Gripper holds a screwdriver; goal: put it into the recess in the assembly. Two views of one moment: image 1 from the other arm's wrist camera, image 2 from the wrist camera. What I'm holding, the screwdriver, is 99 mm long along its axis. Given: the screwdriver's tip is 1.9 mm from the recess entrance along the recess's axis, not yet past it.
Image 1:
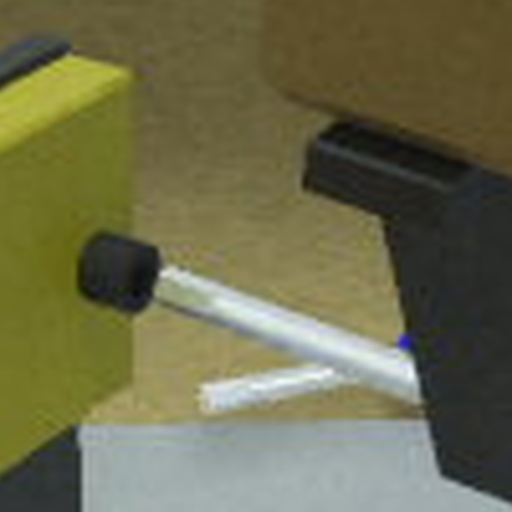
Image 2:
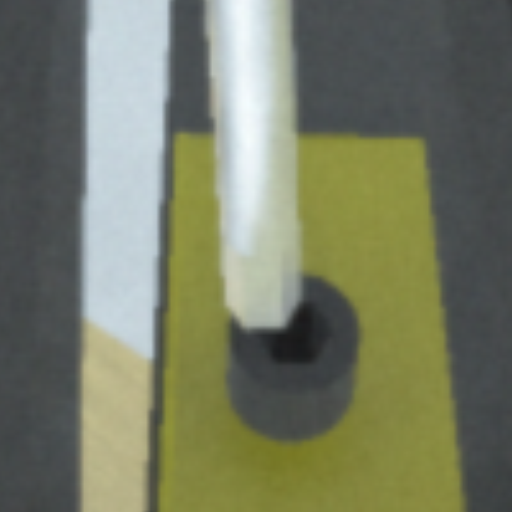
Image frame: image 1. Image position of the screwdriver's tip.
(161, 285)
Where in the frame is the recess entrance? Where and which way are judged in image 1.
(141, 279)
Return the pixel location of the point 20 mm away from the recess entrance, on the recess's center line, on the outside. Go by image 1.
(255, 314)
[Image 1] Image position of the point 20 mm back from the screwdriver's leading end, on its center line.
(279, 329)
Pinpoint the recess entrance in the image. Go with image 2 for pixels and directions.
(294, 331)
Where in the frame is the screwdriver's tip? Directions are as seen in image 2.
(263, 302)
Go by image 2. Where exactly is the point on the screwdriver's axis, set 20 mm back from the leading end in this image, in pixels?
(255, 139)
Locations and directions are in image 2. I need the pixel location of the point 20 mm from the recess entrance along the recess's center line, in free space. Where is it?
(304, 192)
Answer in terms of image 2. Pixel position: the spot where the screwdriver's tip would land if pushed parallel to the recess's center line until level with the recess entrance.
(262, 314)
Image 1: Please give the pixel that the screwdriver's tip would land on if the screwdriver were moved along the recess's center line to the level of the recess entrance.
(151, 282)
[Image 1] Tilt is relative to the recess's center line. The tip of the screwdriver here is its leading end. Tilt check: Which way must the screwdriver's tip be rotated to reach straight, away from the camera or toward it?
The tip must be rotated 6° away from the camera.
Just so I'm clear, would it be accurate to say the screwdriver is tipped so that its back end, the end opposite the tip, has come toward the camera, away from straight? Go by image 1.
No
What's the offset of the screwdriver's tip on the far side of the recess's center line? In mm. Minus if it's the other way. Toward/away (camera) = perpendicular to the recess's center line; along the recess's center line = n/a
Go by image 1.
2.9
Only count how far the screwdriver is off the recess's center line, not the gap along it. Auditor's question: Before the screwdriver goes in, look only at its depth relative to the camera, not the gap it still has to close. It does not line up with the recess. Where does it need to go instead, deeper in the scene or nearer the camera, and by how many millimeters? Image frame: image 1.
Nearer the camera, 2.9 mm
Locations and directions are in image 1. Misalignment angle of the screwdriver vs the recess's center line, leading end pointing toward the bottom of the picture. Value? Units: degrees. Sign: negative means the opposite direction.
-3
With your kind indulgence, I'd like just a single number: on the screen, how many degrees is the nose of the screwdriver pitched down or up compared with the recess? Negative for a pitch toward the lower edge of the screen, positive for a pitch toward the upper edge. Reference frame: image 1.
+3°
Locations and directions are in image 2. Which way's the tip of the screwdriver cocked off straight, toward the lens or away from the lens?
Toward
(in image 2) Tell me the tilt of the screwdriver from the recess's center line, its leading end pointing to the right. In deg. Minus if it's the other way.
3
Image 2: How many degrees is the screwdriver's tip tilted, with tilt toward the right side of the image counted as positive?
3°
